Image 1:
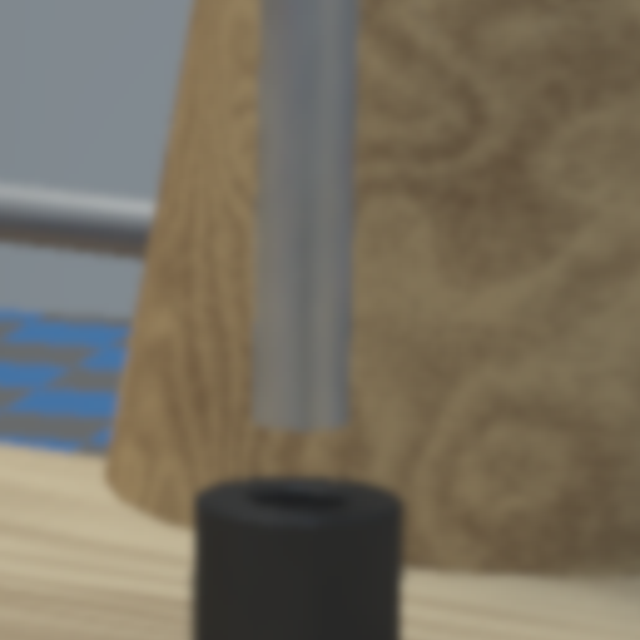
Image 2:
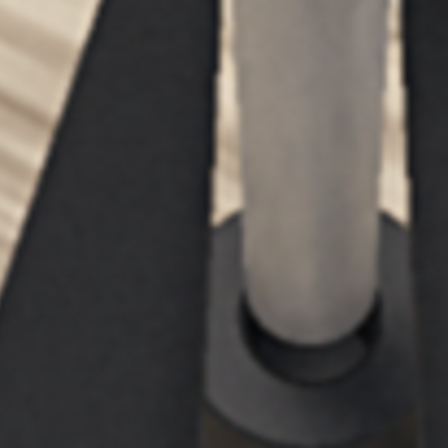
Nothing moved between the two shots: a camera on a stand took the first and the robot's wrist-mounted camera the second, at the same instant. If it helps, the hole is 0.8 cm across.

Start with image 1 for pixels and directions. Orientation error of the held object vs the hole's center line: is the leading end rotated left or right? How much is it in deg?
0 degrees
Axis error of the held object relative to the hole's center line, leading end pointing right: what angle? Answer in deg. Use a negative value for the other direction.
0
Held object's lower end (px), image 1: (300, 421)
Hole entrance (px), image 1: (298, 496)
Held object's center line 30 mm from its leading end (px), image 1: (308, 49)
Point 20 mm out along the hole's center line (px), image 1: (304, 252)
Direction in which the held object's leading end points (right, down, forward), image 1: [0.01, 0.98, 0.21]
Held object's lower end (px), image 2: (310, 281)
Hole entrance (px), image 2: (310, 316)
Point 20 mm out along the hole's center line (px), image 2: (310, 190)
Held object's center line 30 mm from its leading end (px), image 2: (310, 69)
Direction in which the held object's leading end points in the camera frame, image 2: [0.00, 0.50, 0.87]
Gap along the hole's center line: 6.3 mm
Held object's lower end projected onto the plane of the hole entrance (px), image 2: (310, 318)
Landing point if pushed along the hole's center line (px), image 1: (298, 496)
